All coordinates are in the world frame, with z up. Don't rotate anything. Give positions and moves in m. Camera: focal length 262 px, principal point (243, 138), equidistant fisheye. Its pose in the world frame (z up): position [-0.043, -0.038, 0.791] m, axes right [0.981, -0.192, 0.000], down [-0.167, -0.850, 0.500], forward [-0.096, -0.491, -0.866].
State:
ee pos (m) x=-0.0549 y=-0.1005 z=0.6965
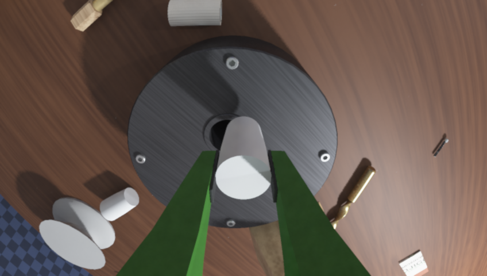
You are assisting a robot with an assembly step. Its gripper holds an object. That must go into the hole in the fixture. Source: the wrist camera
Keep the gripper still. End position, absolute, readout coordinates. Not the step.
x=-0.0549 y=-0.1005 z=0.6965
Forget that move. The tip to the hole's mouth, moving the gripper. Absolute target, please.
x=-0.0648 y=-0.1066 z=0.6871
